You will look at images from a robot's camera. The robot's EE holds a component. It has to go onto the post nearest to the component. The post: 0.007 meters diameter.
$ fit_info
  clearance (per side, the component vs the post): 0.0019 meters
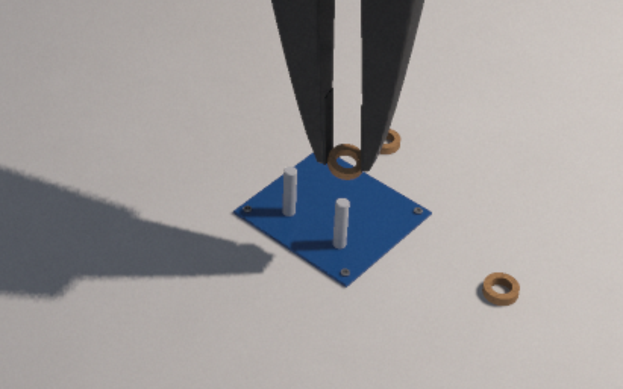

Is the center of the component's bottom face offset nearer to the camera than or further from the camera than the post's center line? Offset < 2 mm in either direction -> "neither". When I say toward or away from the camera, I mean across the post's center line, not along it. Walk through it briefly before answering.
Lower end at (345, 164), post at (342, 201)
Gap along the axis ≈ 27.6 mm
Pushed straight on, it lands at (342, 206)
Its miss has a component of 4.7 px nearer to the camera
Scale that way ≈ 1.37 px/mm
Offset = 4.7 / 1.37 = 3.4 mm
Answer: nearer

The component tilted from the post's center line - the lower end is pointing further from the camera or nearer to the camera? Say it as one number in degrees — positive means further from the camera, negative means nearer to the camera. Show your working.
Lower end at (345, 164)
10 mm back along its center line: (348, 153)
If it were straight, that would be at (346, 149)
The difference has a component of 3.2 px nearer to the camera
At about 1.35 px/mm, that's 3.2 / 1.35 = 2.4 mm
Its tail end leans asin(2.4 / 10) = 14° that way, so its lower end points further from the camera
Answer: 14

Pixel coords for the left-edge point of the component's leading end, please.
(327, 162)

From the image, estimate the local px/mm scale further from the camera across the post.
1.4

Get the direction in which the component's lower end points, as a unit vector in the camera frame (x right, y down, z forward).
[-0.07, 0.66, 0.74]

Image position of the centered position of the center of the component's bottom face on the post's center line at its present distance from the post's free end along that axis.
(345, 160)
